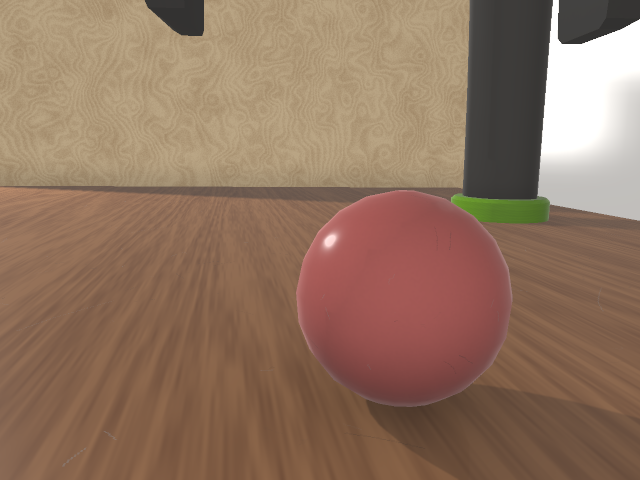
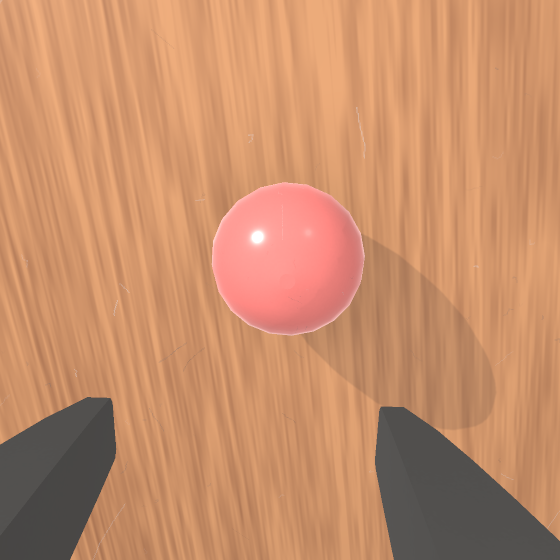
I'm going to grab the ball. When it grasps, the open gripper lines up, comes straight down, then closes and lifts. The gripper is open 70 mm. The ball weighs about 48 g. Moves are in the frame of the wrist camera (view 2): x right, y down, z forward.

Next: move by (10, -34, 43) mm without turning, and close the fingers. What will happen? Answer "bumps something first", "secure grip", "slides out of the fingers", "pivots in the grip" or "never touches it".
secure grip

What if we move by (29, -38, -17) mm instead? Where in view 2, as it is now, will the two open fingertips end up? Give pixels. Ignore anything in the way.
(217, 285) and (517, 294)

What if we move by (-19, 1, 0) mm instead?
(42, 430) and (303, 438)
